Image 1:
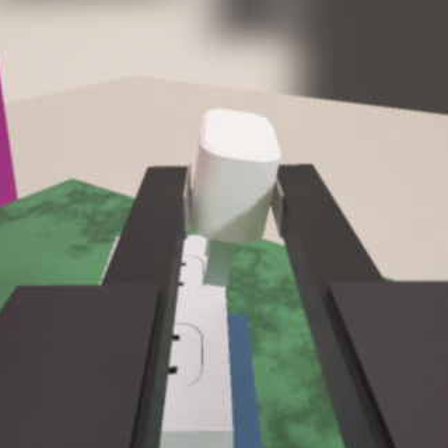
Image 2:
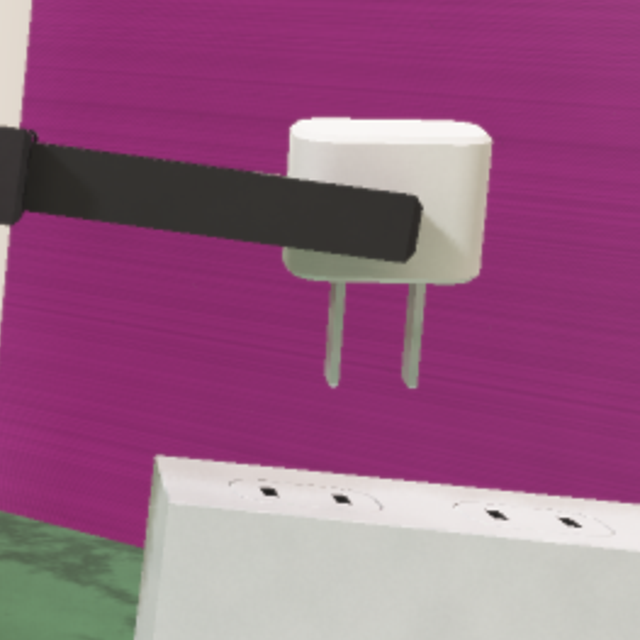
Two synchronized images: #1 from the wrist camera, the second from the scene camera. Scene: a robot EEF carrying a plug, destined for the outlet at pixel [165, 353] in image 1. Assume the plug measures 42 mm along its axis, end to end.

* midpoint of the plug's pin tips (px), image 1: (215, 270)
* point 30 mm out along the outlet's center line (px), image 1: (160, 258)
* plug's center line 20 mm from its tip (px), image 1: (226, 207)
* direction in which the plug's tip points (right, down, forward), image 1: [-0.14, 0.92, 0.37]
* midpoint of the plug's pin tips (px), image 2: (369, 382)
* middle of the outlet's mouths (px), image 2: (305, 495)
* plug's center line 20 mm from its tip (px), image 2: (379, 264)
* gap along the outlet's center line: 23 mm
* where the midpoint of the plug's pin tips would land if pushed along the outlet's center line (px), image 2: (352, 516)
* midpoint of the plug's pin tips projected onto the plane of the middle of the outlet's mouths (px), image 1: (216, 338)

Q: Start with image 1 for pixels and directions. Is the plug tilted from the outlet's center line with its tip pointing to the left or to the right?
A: left

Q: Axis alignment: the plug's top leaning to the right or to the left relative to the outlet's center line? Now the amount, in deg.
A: 9° right

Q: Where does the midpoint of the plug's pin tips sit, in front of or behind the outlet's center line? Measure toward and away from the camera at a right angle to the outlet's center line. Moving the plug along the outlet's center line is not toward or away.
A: behind

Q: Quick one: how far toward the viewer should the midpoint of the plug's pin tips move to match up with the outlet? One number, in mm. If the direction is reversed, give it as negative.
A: 5

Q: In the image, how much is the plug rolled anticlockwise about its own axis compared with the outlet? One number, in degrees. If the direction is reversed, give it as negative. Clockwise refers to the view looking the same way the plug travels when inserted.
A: 0

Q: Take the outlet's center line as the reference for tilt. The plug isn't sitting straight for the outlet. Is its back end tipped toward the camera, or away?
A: Toward

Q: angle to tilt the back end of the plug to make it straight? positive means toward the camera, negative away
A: -5°

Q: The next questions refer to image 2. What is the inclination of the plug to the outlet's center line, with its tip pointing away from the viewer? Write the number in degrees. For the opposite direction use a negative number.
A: 10

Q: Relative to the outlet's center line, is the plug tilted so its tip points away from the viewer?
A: yes

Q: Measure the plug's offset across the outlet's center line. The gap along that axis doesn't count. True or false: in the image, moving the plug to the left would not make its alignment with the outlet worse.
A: True

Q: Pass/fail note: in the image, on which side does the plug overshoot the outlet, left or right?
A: Right
